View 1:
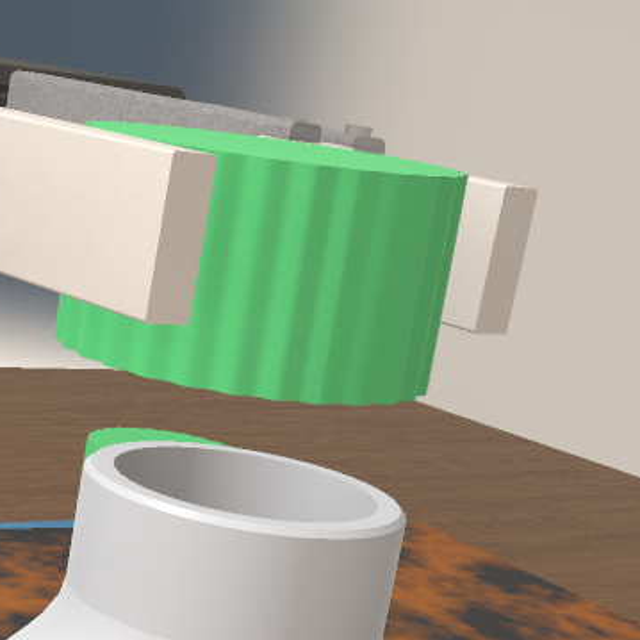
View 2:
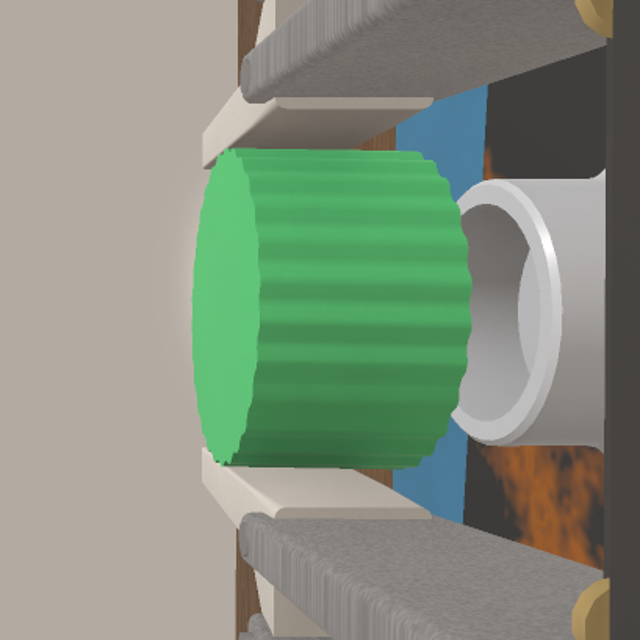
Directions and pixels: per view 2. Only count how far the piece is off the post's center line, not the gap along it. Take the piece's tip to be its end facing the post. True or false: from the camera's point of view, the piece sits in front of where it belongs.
True
